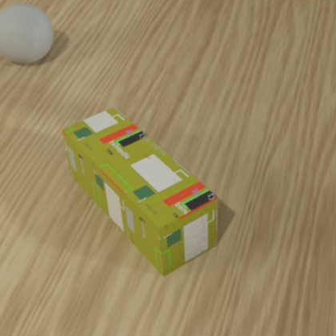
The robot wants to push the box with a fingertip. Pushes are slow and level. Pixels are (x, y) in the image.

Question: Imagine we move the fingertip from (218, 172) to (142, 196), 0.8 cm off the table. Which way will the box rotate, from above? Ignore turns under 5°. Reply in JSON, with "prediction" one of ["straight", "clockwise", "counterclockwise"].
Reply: {"prediction": "straight"}

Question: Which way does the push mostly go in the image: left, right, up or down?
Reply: left
